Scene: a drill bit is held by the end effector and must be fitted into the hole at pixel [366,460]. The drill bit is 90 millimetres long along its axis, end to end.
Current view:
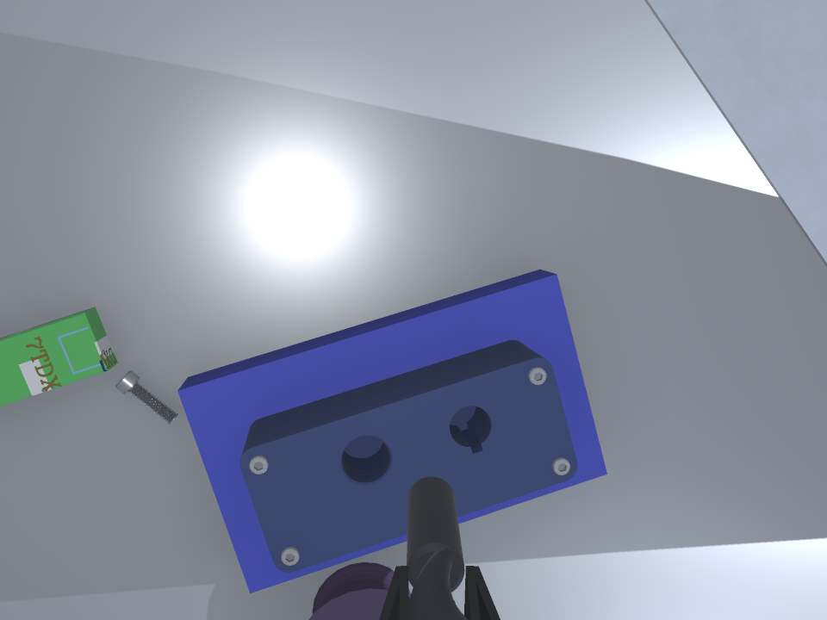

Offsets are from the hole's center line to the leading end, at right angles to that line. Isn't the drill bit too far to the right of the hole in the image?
Yes

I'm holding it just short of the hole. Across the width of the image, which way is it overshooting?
To the right.

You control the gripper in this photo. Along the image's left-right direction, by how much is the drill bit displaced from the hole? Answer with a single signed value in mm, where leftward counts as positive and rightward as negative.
-15 mm

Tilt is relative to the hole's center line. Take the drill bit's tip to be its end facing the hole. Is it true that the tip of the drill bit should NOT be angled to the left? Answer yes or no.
no

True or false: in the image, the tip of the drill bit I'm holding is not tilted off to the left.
True

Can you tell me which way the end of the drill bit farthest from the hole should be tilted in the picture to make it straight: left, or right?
Right

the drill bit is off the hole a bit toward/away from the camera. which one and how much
away, 6 mm
